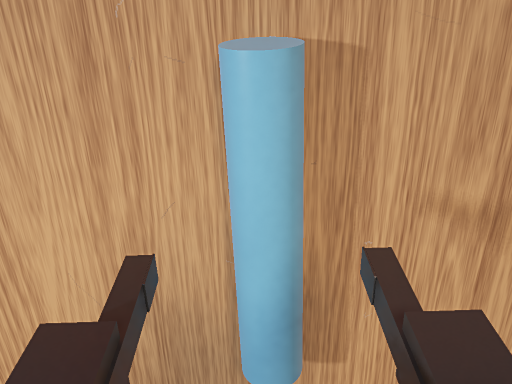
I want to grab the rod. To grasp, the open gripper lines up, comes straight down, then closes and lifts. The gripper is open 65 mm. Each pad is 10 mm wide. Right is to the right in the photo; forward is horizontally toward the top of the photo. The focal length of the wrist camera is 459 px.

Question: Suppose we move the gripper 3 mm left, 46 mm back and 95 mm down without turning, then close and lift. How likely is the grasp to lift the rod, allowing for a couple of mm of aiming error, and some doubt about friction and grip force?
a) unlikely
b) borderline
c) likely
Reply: c

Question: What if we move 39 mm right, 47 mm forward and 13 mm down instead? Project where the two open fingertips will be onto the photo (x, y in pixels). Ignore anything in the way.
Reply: [280, 109] and [497, 102]

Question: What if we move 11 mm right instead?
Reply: [190, 266] and [394, 259]

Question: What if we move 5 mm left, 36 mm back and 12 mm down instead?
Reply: [158, 325] and [331, 320]

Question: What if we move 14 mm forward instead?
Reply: [152, 229] and [365, 222]
